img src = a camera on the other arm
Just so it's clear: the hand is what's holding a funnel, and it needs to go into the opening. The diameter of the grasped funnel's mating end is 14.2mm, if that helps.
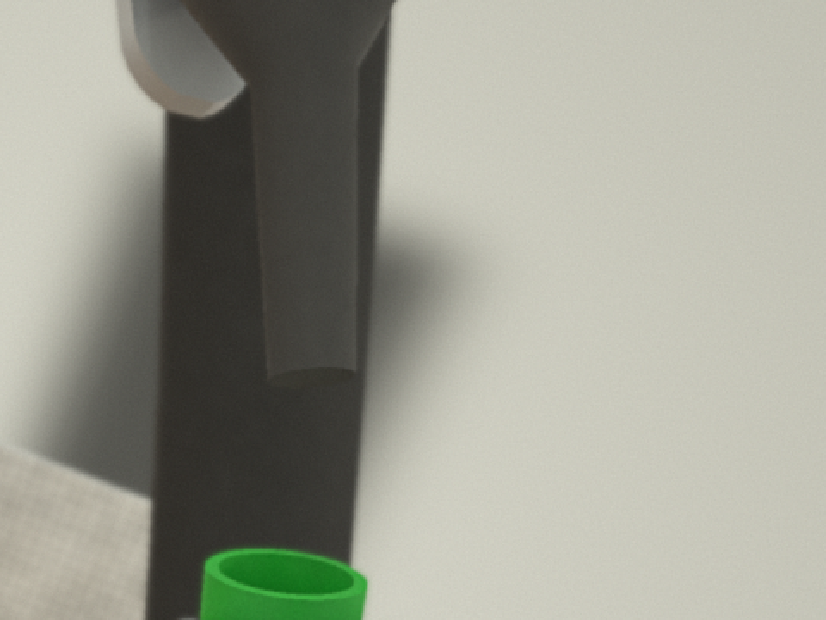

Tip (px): (311, 378)
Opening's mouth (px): (285, 572)
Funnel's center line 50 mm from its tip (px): (301, 23)
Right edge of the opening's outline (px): (354, 580)
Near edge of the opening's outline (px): (282, 593)
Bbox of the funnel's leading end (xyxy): [268, 367, 356, 388]
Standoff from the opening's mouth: 0.0271 m
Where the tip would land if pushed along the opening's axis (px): (287, 567)

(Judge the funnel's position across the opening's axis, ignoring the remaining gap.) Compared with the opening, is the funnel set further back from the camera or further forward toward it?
Further back

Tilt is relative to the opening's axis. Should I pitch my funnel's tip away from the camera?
Yes.

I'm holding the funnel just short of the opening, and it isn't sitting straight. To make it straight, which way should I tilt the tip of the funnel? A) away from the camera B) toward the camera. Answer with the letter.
A

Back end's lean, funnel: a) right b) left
b

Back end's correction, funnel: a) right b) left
a
